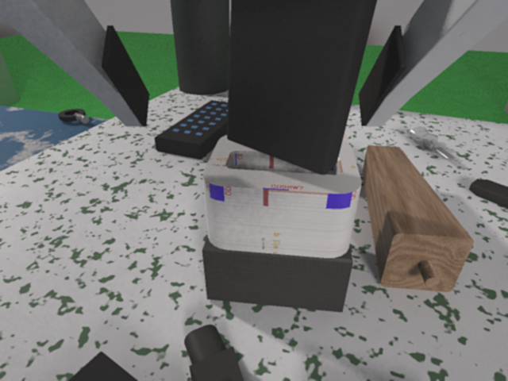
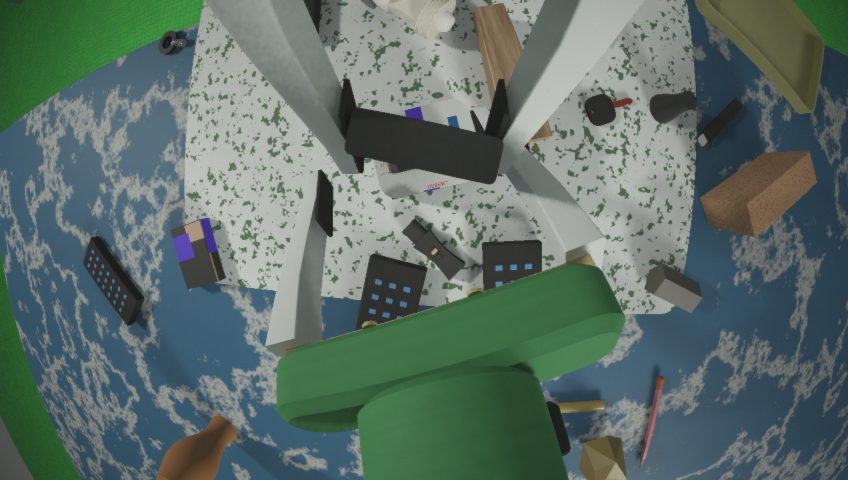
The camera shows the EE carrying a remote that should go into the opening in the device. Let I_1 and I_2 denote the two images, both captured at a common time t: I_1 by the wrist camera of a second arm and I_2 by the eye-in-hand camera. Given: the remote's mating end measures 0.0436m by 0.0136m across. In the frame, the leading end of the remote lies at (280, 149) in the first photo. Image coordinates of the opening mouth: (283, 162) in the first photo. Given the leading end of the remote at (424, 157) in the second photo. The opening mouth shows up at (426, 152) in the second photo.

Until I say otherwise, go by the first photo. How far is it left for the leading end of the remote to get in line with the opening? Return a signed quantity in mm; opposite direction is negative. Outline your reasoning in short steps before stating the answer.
Tip at (280, 149), opening at (283, 162)
Gap along the axis ≈ 6.9 mm
Pushed straight in, it lands at (279, 165)
Its miss has a component of 4.2 px left
Scale that way ≈ 2.48 px/mm
Offset = 4.2 / 2.48 = 1.7 mm
Answer: -1.7

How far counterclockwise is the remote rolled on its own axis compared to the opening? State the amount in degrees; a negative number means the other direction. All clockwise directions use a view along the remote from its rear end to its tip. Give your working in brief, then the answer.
Across its tip, its midline runs from (234, 133) to (332, 168)
Matched to the opening, that would run from (225, 143) to (336, 156)
So it's rolled about 26° clockwise
Answer: -26

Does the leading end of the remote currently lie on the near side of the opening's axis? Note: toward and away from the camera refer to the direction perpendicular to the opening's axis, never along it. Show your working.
Tip at (280, 149), opening at (283, 162)
Gap along the axis ≈ 6.9 mm
Pushed straight in, it lands at (279, 165)
Its miss has a component of 3.5 px to the near side
Scale that way ≈ 1.16 px/mm
Offset = 3.5 / 1.16 = 3.0 mm
Answer: yes

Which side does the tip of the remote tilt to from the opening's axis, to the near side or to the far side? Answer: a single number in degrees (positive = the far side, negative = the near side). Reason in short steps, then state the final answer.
If it were straight, the remote would be seen about 64° from end-on
It's seen about 62° from end-on
Its rear end leans 64 - 62 = 2° to the near side, so its tip points to the far side
Answer: 2

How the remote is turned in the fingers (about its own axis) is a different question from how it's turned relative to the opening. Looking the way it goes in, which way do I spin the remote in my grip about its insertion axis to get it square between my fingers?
Counterclockwise

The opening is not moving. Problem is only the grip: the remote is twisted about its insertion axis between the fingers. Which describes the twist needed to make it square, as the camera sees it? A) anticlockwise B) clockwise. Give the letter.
A

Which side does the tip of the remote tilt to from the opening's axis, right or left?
left

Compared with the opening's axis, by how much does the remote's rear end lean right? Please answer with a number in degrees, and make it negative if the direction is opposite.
4
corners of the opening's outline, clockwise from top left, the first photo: (232, 151), (337, 156), (341, 174), (226, 167)
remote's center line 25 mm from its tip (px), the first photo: (288, 86)
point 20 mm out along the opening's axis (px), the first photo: (286, 115)
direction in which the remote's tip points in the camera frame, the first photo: [-0.07, 0.81, 0.58]
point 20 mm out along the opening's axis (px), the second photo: (423, 149)
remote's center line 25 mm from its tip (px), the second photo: (424, 156)
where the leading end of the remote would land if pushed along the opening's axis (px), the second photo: (425, 158)
